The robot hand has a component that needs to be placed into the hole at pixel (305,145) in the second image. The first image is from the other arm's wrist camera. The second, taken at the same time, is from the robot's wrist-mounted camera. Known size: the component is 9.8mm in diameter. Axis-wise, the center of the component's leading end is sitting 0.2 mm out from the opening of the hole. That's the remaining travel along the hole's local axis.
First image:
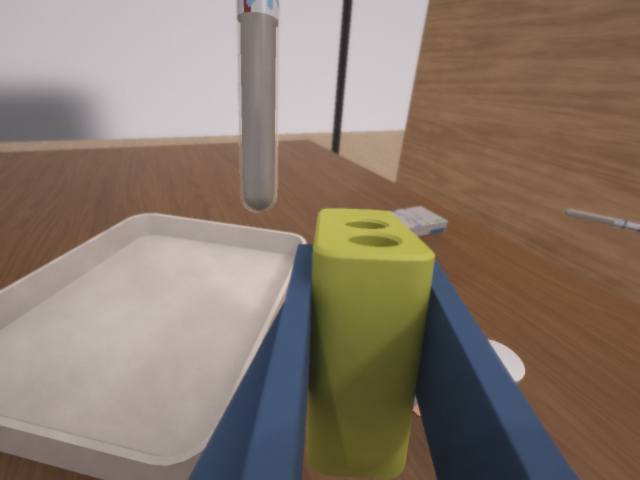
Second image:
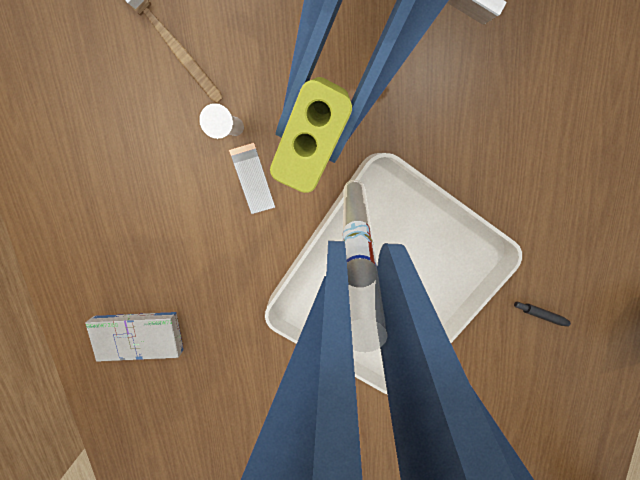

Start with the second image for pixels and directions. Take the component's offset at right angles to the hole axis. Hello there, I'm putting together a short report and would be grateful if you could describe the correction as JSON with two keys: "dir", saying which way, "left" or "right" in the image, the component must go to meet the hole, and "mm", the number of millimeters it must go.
{"dir": "left", "mm": 24.0}
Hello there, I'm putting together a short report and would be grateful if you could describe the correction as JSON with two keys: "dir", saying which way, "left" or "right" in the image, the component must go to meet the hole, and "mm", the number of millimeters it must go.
{"dir": "left", "mm": 24.0}
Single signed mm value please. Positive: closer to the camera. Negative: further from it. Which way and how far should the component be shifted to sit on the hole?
16.8
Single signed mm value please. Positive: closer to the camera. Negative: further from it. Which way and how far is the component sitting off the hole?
-16.8
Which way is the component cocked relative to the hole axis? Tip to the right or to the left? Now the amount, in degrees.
right, 1 degree
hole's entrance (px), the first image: (365,223)
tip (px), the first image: (258,212)
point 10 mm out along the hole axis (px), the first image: (368,182)
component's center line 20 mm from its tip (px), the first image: (258,135)
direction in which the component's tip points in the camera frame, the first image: [-0.05, 0.97, 0.25]
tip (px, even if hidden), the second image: (354,187)
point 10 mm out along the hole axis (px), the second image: (302,151)
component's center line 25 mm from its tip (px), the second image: (355,208)
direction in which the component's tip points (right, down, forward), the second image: [0.07, -0.49, 0.87]
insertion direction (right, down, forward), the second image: [0.05, -0.48, 0.87]
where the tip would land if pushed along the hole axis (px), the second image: (354,186)
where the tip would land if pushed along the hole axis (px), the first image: (258,213)
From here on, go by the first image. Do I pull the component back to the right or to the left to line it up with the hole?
right
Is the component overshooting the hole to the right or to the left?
left
